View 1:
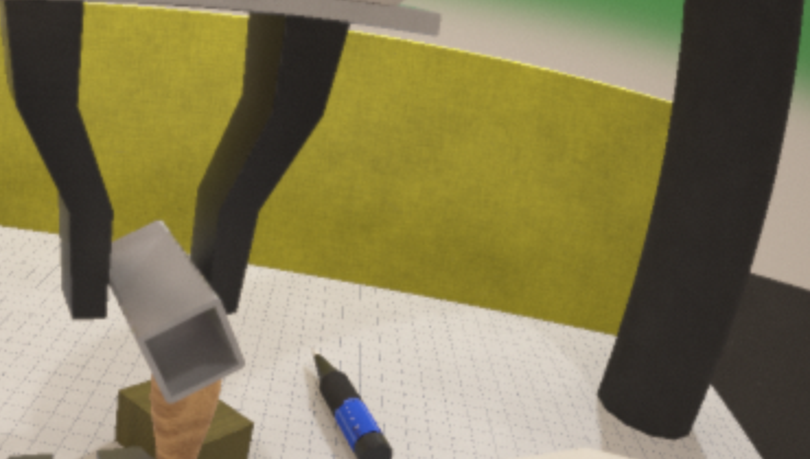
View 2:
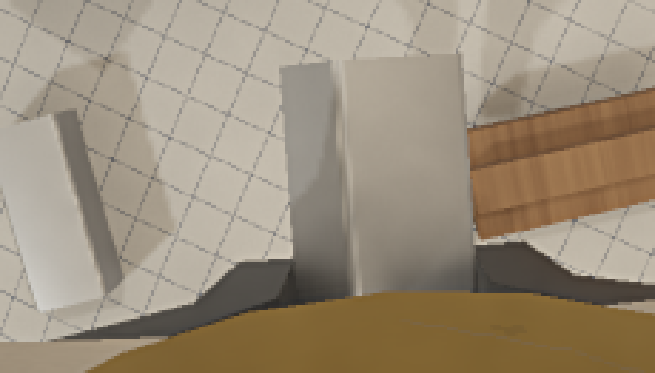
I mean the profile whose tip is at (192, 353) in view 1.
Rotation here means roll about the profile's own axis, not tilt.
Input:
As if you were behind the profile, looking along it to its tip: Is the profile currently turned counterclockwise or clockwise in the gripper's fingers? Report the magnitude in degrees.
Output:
clockwise, 28°
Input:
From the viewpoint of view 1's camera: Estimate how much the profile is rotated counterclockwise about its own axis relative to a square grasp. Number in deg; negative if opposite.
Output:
+28
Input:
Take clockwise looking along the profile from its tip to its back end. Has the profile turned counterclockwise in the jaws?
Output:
yes
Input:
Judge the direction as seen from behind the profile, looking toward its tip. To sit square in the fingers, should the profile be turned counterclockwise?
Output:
yes
